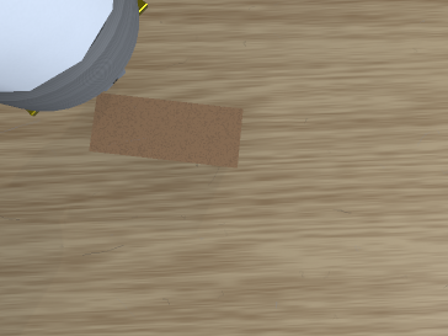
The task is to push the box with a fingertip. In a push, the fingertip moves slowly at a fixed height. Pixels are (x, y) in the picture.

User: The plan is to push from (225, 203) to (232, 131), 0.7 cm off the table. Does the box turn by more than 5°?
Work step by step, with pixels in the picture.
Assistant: In the picture, it goes mostly up.
The center of mass is at (169, 131).
The push's line passes right of the center of mass.
Pushing up, right of the center of mass, turns it counterclockwise.
Answer: Yes.
